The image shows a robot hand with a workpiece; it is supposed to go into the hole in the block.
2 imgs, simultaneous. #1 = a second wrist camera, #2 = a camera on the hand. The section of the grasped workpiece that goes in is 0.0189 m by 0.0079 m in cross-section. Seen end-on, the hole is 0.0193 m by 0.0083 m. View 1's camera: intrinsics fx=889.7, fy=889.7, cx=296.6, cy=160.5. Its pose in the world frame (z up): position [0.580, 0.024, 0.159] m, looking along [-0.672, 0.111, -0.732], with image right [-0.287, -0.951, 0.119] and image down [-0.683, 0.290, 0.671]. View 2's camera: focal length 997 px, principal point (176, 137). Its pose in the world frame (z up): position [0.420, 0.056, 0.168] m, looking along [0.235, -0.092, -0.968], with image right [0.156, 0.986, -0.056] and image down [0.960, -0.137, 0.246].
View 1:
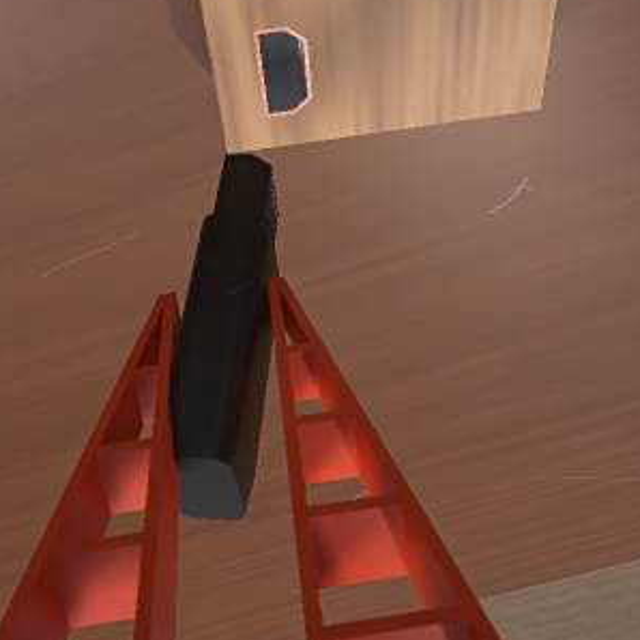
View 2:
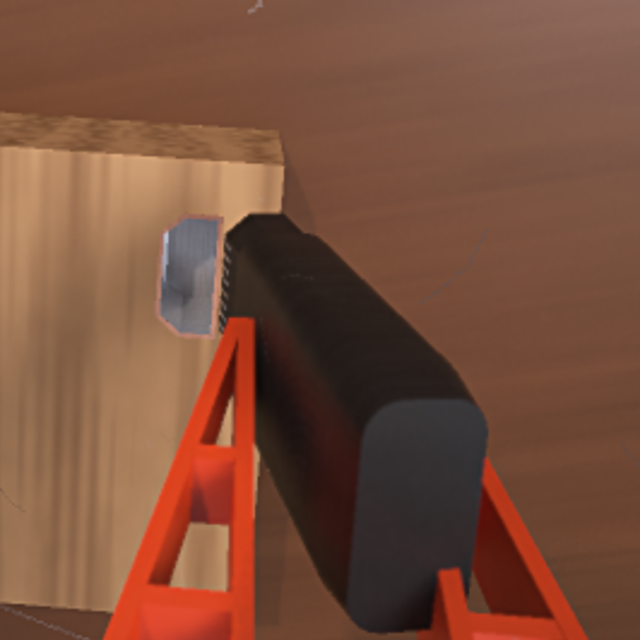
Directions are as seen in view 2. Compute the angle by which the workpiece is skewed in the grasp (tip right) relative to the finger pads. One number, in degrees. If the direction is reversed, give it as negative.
-13
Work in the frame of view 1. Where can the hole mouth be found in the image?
(284, 72)
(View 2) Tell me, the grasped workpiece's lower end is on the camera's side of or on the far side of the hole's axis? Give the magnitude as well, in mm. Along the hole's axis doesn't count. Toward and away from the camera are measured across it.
Camera's side, 8.6 mm
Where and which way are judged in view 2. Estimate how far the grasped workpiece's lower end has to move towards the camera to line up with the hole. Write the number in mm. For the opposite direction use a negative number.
-8.6
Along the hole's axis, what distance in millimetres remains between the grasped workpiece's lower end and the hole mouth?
21.5 mm
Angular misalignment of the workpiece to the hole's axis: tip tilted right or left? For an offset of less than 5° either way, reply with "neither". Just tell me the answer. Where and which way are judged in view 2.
Left
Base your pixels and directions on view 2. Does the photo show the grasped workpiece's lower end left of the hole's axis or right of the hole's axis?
Right
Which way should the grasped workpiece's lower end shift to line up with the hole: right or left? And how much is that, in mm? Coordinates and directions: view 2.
Left, 8.9 mm
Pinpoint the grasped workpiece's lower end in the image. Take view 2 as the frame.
(250, 281)
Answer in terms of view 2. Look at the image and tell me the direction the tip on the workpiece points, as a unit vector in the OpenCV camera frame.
[-0.17, -0.20, 0.97]
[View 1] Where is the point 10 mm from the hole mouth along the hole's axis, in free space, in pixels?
(290, 105)
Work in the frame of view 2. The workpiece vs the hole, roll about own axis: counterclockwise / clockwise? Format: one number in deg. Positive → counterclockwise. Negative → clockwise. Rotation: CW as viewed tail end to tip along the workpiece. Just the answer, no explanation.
0
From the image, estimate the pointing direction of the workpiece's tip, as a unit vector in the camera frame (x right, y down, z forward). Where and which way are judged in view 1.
[0.10, -0.73, 0.68]
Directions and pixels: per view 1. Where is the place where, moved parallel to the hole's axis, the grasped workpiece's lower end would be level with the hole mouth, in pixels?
(245, 113)
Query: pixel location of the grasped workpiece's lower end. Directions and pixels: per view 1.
(254, 188)
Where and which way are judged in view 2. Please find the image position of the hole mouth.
(188, 276)
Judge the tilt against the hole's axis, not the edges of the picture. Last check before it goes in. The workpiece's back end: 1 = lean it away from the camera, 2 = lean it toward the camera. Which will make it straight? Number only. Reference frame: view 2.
1
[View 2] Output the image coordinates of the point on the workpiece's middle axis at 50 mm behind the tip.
(390, 480)
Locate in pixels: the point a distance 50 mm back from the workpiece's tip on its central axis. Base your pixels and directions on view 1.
(209, 451)
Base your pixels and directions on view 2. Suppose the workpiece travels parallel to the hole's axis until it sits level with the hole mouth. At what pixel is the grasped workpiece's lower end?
(247, 227)
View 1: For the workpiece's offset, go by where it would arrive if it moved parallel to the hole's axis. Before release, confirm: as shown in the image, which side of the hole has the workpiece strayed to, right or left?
Left
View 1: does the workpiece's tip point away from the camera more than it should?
no
